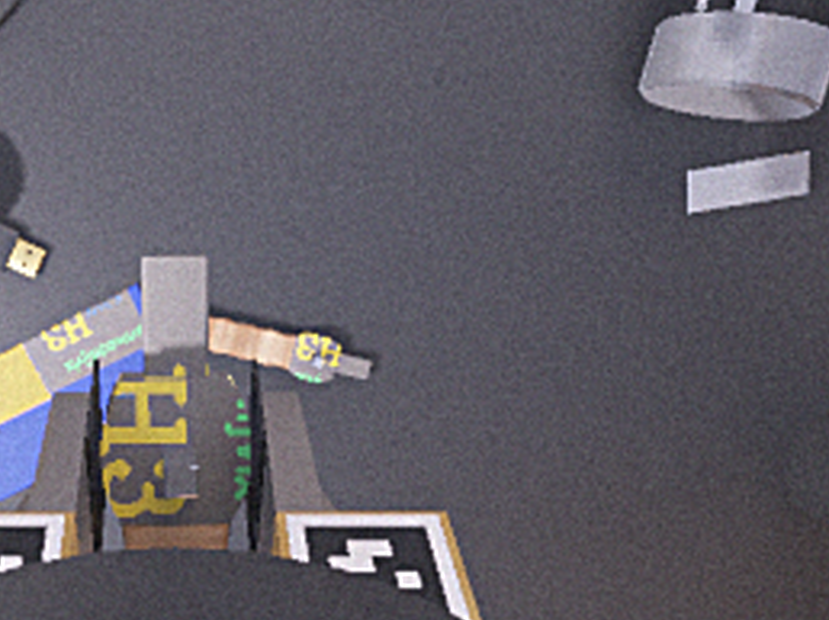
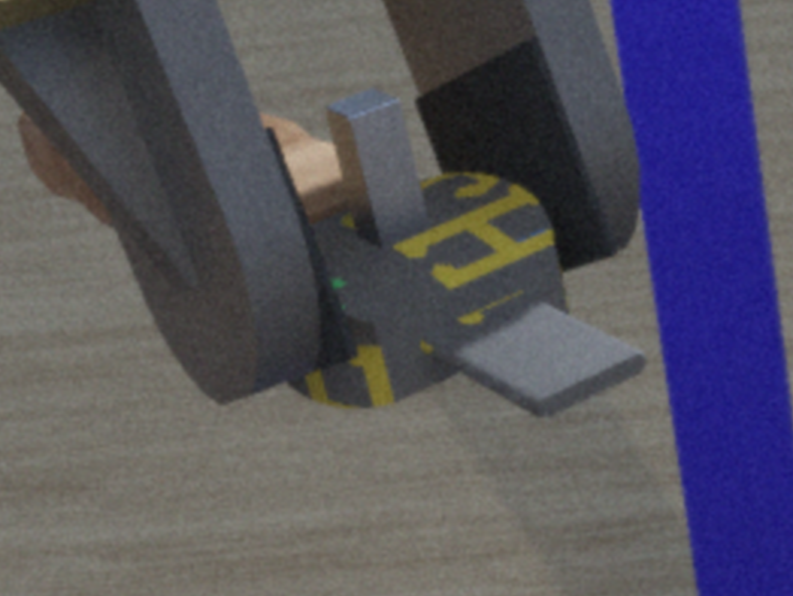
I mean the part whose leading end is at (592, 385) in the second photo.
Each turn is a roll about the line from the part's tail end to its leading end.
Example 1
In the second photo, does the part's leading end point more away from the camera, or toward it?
toward

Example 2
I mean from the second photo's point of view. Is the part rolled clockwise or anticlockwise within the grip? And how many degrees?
anticlockwise, 2.7°
